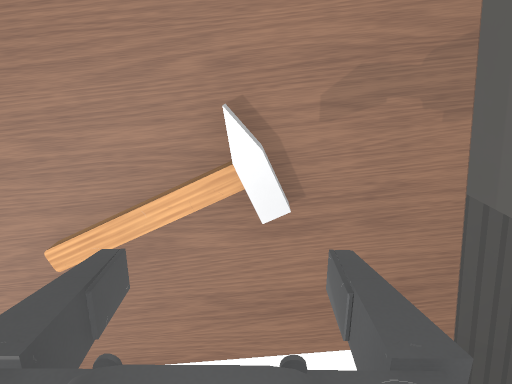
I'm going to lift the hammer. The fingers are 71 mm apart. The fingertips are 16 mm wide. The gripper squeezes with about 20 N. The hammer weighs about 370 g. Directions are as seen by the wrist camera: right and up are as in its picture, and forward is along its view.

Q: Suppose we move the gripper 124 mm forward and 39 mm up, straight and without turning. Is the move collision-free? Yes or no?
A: Yes

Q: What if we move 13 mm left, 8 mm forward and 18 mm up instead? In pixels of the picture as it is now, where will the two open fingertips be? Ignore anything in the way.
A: (102, 217) and (289, 218)

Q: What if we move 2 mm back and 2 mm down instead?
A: (125, 276) and (328, 277)
